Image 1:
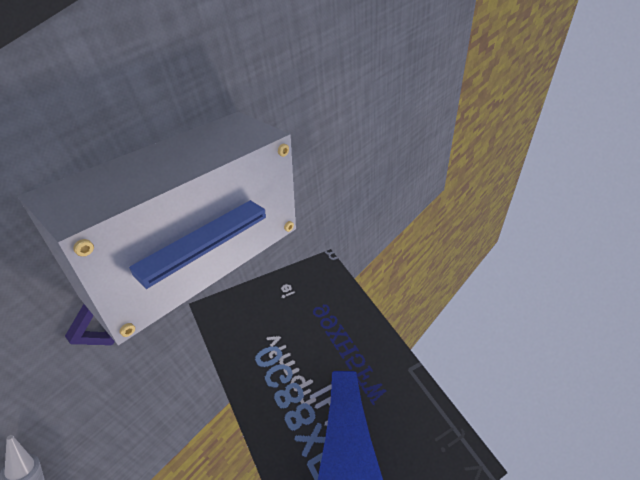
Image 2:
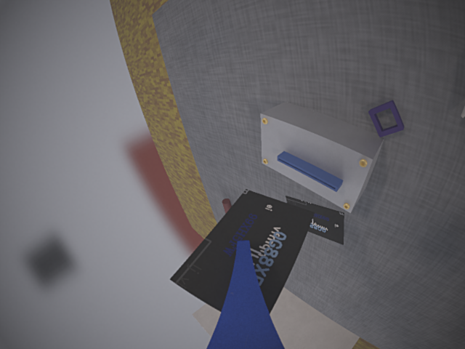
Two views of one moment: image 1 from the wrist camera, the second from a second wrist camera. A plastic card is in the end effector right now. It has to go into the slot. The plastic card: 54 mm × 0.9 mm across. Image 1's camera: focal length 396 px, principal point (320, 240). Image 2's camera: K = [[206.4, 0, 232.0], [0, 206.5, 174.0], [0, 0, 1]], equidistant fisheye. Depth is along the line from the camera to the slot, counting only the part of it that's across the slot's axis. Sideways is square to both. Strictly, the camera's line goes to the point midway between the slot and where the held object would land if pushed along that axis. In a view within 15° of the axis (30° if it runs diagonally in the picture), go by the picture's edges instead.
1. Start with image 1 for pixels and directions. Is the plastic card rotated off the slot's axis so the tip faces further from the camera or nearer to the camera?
further

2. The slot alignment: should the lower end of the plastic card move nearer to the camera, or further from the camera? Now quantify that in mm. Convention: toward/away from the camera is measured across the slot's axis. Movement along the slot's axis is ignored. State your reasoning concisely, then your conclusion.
Image 1: tip at (265, 274), slot at (211, 245)
Image 2: tip at (279, 200), slot at (305, 172)
Let g be the gap along the axis, d the offset away from image 1's camera, and s the offset downward in image 1
s ≈ -3.3 mm
In image 1 it looks 20.7 mm out along the axis: 0.73 g + 0.69 d + 0.01 s = 20.7
In image 2 it looks 27.2 mm out along the axis: 0.72 g - 0.38 d - 0.58 s = 27.2
Solving: g = 32.7 mm, d = -4.6 mm
=> further, 4.6 mm

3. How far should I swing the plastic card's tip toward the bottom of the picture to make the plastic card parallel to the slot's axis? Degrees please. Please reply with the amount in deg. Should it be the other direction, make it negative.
18

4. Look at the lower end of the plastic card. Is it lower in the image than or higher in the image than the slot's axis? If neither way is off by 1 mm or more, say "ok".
higher
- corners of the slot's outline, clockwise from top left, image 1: (150, 279), (260, 214), (261, 217), (151, 282)
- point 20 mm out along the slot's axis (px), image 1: (242, 269)
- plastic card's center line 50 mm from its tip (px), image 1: (340, 398)
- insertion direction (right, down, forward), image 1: [-0.73, -0.44, 0.52]
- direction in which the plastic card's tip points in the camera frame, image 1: [-0.50, -0.64, 0.59]
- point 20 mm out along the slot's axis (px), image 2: (291, 186)
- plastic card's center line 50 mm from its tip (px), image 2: (246, 254)
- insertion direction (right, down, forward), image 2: [0.74, -0.50, 0.46]
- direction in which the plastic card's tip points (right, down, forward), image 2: [0.51, -0.53, 0.68]
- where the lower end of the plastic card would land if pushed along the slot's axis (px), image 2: (303, 177)
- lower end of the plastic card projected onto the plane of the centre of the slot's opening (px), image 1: (210, 234)
